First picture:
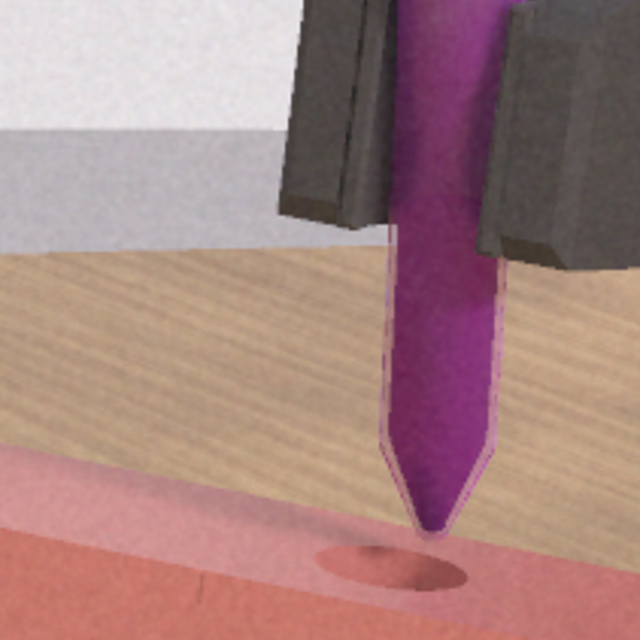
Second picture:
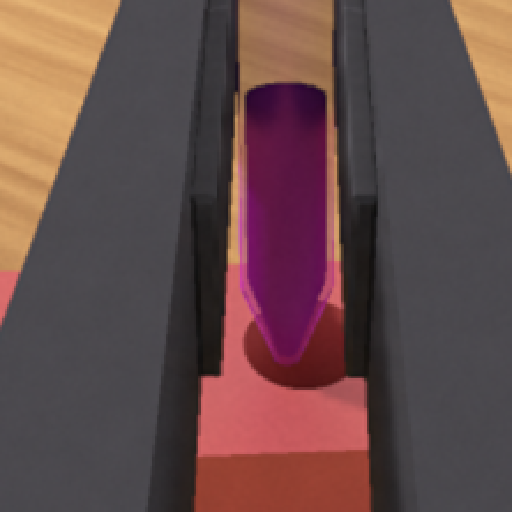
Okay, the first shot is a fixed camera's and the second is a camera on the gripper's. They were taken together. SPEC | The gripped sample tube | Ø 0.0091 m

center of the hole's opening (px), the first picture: (391, 567)
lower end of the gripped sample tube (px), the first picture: (431, 534)
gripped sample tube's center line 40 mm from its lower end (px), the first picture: (459, 59)
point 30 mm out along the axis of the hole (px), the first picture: (445, 185)
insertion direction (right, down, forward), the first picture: [-0.13, 0.92, 0.36]
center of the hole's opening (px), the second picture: (303, 342)
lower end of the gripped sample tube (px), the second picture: (287, 359)
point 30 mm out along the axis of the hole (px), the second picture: (307, 109)
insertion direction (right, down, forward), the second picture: [-0.01, 0.83, 0.56]
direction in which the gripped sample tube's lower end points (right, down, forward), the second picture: [0.00, 0.96, 0.29]
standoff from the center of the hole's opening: 2 mm
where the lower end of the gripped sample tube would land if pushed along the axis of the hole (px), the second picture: (287, 374)
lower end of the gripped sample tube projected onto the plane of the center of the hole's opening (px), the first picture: (427, 561)

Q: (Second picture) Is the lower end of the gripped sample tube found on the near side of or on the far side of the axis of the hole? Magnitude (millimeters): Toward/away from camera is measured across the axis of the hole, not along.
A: near side, 4 mm

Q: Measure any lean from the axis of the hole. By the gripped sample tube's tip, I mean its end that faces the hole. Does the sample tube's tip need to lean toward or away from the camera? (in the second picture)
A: It needs to lean away from the camera.

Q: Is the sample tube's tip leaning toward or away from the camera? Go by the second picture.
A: It's leaning toward the camera.

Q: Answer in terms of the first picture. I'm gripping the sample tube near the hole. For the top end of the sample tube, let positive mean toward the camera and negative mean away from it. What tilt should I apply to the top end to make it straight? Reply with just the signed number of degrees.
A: -17

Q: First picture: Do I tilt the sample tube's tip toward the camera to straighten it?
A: Yes.
